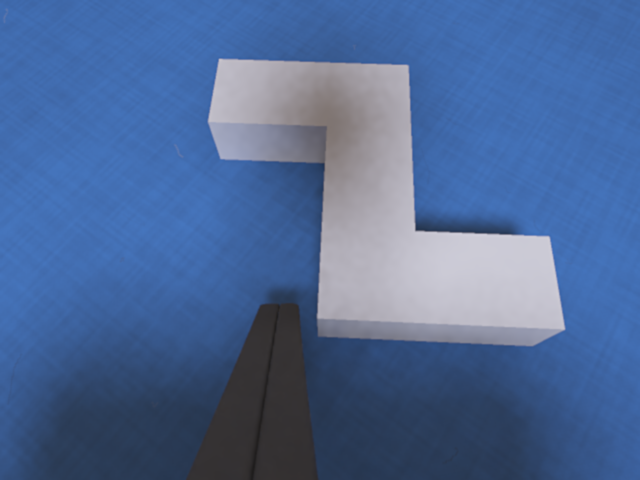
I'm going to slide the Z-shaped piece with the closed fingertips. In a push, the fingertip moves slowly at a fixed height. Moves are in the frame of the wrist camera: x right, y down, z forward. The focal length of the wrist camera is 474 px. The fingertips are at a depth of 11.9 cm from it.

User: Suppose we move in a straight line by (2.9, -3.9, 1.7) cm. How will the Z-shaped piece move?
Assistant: It slides, and turns counterclockwise by about 20° (seen from above).
